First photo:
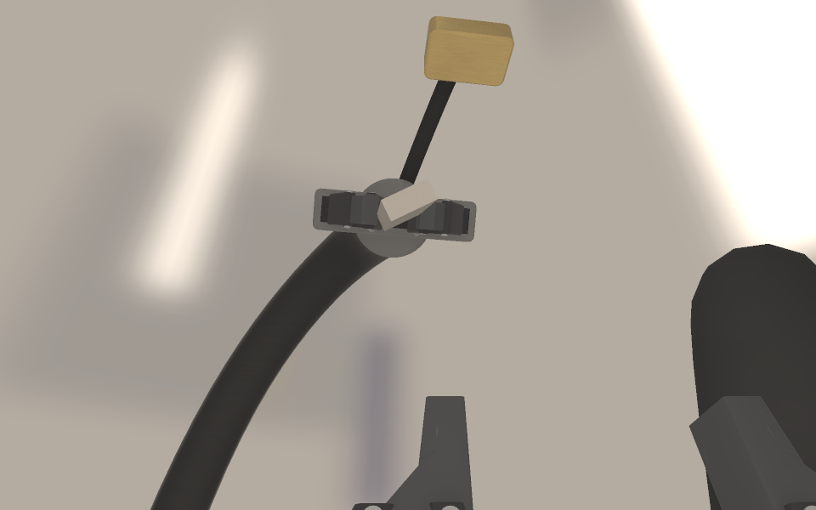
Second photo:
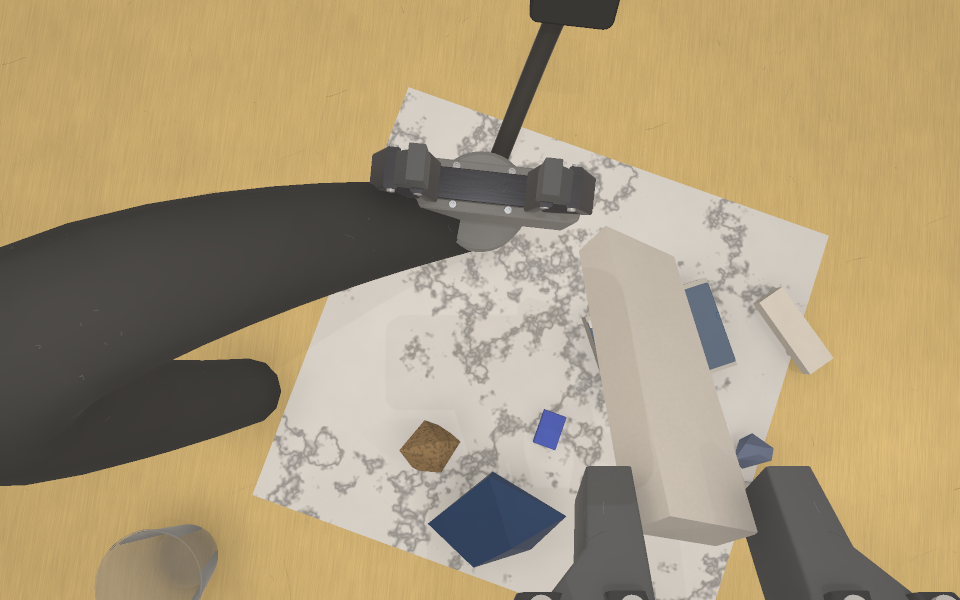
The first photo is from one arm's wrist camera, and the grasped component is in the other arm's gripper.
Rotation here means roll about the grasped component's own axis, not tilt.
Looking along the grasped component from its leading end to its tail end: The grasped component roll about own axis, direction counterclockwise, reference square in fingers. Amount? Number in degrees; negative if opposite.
+30

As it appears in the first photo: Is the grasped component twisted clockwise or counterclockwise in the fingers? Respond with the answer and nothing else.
counterclockwise

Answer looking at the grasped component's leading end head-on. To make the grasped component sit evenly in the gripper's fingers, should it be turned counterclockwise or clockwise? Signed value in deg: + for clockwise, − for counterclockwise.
+30

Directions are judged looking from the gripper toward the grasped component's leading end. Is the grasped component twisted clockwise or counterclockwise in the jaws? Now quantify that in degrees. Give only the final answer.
30° clockwise
